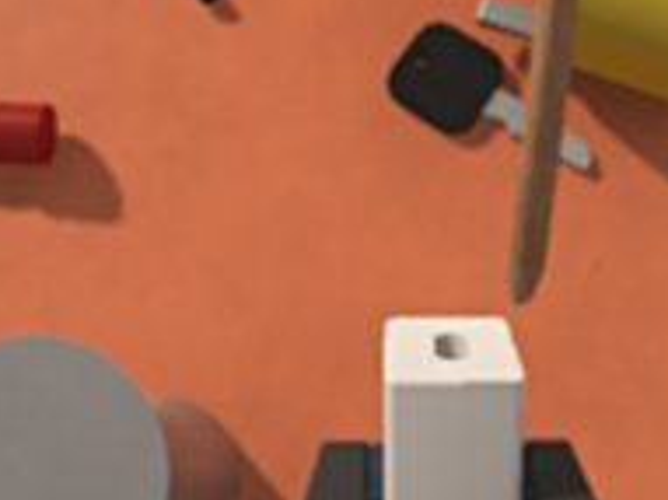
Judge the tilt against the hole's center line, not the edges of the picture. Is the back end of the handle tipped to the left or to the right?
right
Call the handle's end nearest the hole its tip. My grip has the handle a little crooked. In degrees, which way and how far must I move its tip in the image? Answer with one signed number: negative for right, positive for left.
-5°
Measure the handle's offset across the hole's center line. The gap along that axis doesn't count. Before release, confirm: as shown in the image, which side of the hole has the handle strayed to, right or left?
Right
